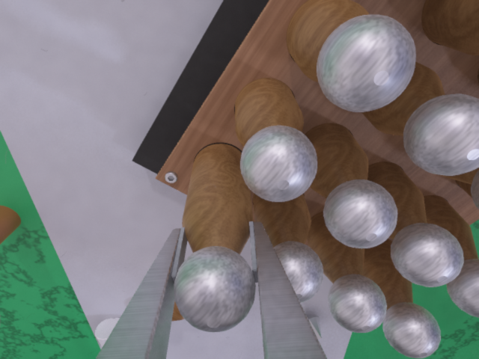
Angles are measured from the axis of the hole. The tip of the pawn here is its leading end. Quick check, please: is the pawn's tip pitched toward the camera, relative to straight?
No
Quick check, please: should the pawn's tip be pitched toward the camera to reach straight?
Yes
